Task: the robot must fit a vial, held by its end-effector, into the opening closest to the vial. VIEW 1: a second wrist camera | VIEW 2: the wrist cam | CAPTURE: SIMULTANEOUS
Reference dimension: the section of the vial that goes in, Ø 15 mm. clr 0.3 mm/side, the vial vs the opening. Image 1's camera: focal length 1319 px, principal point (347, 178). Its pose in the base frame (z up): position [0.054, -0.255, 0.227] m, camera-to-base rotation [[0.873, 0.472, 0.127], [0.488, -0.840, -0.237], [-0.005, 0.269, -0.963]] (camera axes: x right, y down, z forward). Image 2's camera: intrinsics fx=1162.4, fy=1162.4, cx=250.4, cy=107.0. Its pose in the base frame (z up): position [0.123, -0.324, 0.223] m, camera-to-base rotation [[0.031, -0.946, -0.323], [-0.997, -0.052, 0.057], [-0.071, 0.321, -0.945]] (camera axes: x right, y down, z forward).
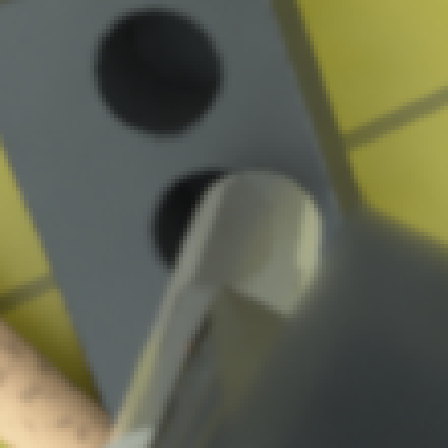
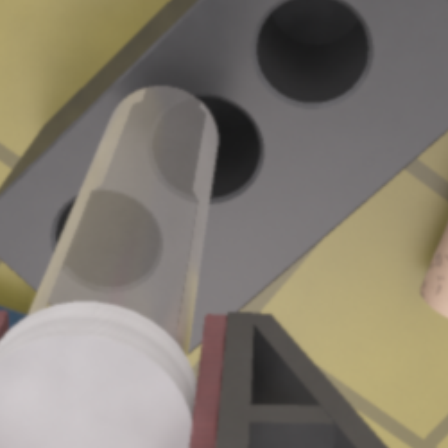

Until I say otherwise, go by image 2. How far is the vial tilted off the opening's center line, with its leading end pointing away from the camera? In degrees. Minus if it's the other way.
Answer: 1.3
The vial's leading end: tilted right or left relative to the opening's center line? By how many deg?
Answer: Left, 2.5°
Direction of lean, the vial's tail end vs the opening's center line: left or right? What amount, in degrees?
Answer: Right, 2.5°
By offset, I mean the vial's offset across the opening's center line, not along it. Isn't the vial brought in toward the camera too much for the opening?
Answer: Yes
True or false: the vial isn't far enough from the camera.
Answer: True
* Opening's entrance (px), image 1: (213, 231)
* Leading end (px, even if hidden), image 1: (258, 227)
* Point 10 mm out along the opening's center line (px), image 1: (205, 257)
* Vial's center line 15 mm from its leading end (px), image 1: (246, 274)
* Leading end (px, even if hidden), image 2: (163, 136)
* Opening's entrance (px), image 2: (205, 150)
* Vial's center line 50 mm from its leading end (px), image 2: (114, 312)
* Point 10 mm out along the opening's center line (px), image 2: (197, 176)
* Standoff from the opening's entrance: 6 mm
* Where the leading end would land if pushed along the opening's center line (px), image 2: (169, 121)
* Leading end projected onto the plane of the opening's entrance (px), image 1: (262, 212)
